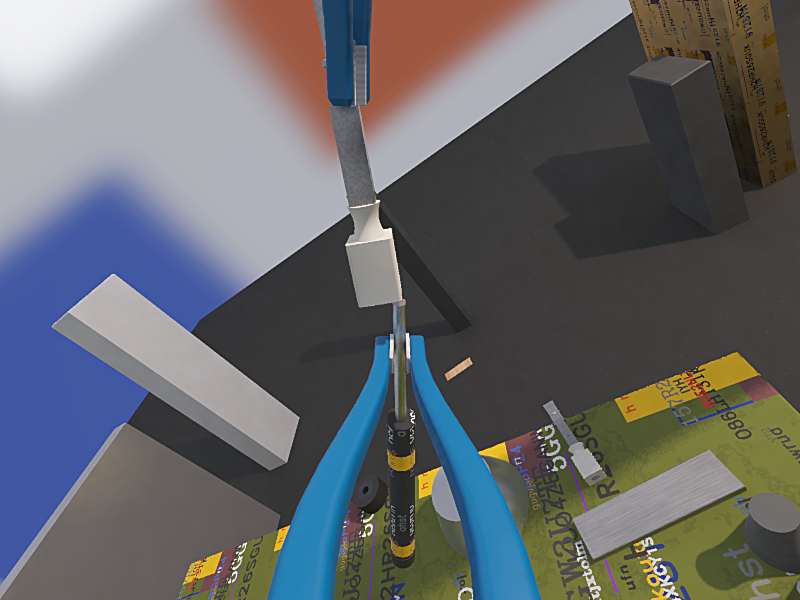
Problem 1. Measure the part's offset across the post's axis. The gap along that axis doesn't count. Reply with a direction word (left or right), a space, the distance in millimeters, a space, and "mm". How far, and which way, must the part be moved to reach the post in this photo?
right 7 mm
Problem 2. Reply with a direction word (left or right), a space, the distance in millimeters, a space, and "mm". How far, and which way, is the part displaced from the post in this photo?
left 7 mm
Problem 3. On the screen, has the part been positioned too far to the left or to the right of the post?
It has been positioned too far to the left.
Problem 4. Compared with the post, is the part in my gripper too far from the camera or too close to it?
It's too far from the camera.
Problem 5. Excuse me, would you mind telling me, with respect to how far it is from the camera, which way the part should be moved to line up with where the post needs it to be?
Nearer the camera
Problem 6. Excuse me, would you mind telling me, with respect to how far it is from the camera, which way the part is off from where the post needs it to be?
Too far from the camera
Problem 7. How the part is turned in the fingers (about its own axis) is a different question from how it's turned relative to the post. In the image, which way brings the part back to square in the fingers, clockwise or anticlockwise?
clockwise
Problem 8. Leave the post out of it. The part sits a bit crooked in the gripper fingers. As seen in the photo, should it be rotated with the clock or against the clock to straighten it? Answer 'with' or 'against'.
with
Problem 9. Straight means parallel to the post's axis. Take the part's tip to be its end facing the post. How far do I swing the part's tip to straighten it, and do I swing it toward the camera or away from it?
4°, away from the camera
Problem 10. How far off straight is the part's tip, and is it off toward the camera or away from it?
4°, toward the camera
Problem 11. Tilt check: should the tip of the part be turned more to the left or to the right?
left
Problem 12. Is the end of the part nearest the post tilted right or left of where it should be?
right
